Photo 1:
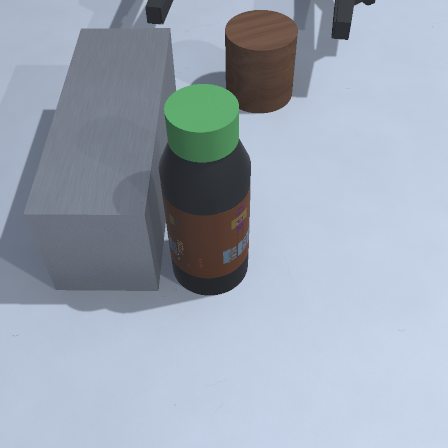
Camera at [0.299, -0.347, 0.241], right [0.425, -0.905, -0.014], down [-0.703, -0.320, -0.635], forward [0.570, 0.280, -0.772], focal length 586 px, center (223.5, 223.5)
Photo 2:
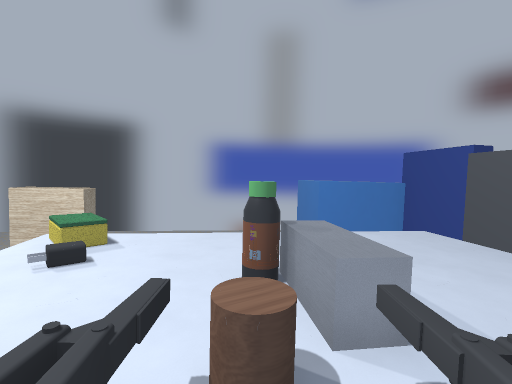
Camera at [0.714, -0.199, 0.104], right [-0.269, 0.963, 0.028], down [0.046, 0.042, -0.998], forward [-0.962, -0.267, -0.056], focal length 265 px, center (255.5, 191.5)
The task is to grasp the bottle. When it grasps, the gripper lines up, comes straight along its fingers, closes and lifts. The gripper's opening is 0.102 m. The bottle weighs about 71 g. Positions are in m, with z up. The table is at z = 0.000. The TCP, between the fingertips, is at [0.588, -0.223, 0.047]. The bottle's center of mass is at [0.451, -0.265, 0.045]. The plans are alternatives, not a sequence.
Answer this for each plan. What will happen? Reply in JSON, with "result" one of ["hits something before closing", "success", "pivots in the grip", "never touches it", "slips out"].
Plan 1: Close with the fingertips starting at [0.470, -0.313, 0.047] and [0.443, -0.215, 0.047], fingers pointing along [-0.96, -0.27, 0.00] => {"result": "hits something before closing"}
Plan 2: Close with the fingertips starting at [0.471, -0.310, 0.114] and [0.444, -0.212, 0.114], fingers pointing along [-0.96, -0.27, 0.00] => {"result": "never touches it"}
